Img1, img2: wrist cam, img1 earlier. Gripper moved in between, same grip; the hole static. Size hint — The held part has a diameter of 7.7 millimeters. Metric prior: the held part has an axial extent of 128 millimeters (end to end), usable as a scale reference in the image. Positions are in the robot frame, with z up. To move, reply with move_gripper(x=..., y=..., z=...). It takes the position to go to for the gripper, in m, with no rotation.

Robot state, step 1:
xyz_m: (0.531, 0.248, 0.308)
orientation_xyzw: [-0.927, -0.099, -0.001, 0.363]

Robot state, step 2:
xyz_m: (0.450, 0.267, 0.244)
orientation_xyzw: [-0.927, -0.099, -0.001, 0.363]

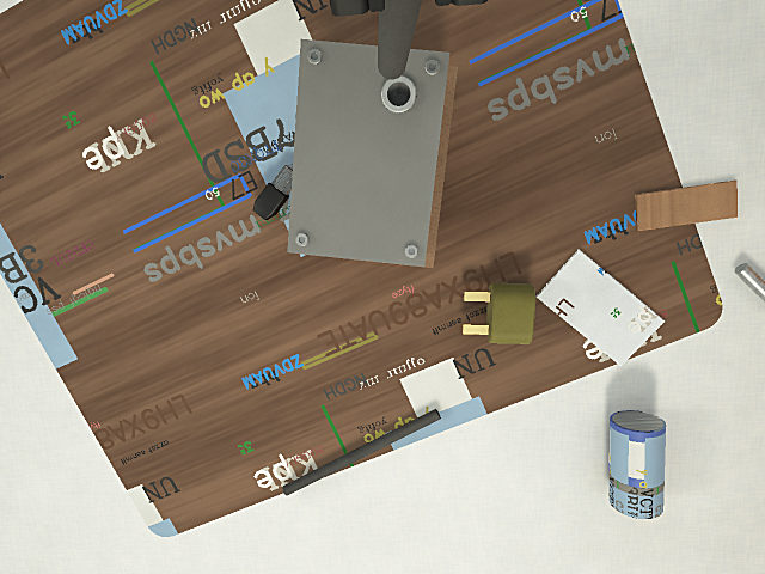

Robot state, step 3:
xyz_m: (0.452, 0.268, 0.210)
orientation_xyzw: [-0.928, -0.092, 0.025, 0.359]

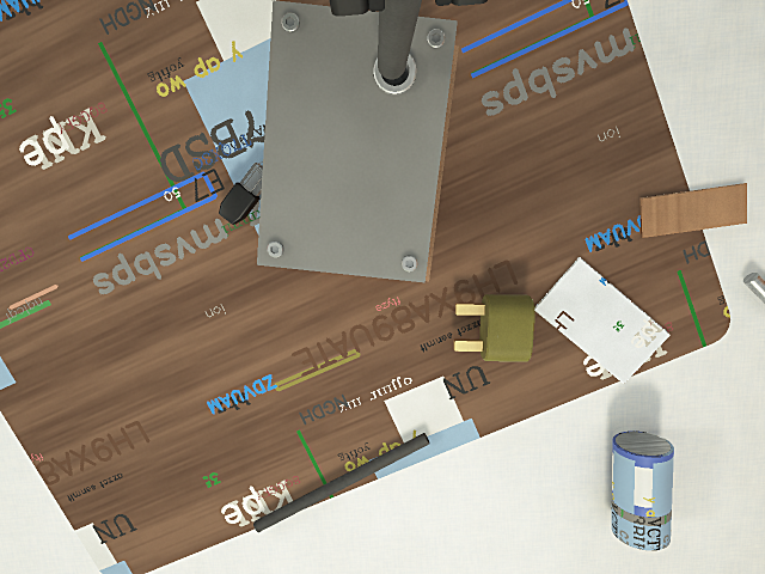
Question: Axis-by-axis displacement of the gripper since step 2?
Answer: (0.002, 0.001, -0.034)

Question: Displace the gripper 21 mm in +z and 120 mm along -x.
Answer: move_gripper(x=0.332, y=0.268, z=0.231)
